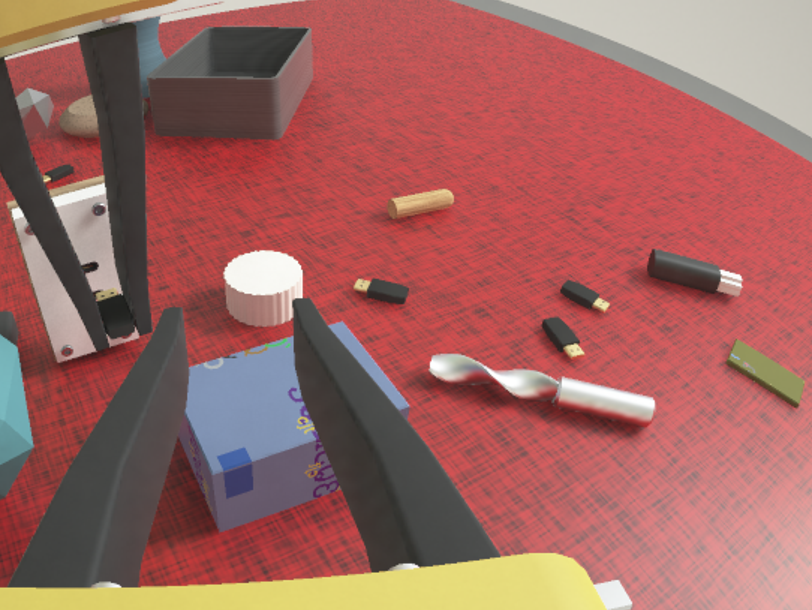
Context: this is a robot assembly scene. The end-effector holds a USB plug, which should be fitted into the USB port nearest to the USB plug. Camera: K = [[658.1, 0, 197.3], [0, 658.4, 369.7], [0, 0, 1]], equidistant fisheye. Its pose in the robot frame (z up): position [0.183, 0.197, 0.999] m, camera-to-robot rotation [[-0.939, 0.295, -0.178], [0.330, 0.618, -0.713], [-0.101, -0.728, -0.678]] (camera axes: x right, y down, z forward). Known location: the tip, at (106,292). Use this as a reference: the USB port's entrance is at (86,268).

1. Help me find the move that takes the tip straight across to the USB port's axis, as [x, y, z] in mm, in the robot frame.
[3.6, 0.0, -0.2]
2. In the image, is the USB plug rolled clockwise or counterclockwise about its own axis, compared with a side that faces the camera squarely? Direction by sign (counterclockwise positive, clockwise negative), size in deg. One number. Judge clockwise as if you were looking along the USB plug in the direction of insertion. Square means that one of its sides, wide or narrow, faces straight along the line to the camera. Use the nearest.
-5
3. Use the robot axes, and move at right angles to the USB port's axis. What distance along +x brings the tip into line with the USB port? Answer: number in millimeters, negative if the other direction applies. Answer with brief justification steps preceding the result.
Move right ≈ -3.6 mm, along [-0.99, 0.00, 0.13]
Move to the far side ≈ -0.3 mm, along [-0.13, 0.00, -0.99]
x: -3.6 × -0.99 + -0.3 × -0.13 = 3.6 mm
So: 3.6
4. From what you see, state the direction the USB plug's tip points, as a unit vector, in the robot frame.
[-0.01, -1.00, 0.00]
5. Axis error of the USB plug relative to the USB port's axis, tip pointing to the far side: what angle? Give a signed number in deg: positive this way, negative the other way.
0
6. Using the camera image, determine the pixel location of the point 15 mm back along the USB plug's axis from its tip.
(115,314)
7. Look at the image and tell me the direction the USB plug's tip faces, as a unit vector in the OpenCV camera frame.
[-0.32, -0.62, 0.71]
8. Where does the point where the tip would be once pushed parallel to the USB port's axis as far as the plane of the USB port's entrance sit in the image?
(94,265)
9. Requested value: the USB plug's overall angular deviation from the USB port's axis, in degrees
1 degree
